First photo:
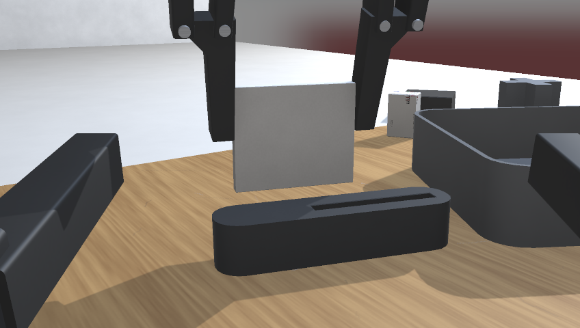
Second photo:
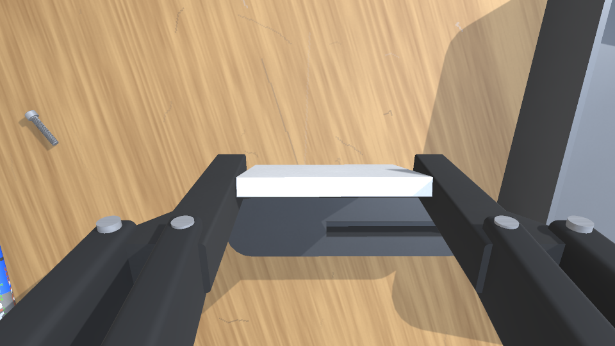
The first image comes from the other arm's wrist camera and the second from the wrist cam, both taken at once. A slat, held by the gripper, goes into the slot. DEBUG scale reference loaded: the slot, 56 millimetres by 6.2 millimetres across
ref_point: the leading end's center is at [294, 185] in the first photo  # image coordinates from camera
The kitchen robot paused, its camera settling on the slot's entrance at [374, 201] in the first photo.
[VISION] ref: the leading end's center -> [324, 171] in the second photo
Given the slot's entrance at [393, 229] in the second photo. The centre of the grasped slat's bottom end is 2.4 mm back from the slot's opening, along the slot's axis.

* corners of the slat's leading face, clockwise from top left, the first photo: [233, 189], [348, 179], [352, 182], [235, 192]
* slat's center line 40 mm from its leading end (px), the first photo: [294, 99]
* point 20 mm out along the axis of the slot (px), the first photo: [375, 156]
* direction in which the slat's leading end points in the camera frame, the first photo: [0.00, 0.96, 0.26]
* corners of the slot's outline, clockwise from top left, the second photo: [326, 222], [460, 221], [460, 236], [326, 236]
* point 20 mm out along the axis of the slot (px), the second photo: [406, 242]
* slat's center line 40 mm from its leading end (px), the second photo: [332, 184]
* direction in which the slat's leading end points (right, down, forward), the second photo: [-0.02, -0.10, 0.99]
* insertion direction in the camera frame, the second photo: [-0.01, -0.09, 1.00]
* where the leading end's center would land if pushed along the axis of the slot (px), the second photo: [324, 170]
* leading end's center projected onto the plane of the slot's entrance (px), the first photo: [294, 190]

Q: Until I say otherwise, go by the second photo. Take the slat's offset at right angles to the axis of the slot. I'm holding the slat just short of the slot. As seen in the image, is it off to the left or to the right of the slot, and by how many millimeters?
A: To the left, 29.0 mm

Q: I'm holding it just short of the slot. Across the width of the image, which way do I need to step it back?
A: To the right.

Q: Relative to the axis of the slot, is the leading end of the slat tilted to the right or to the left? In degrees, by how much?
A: 0°

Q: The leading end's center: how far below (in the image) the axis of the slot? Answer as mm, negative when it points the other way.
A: -24.6

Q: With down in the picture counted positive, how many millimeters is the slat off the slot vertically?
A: -24.6 mm
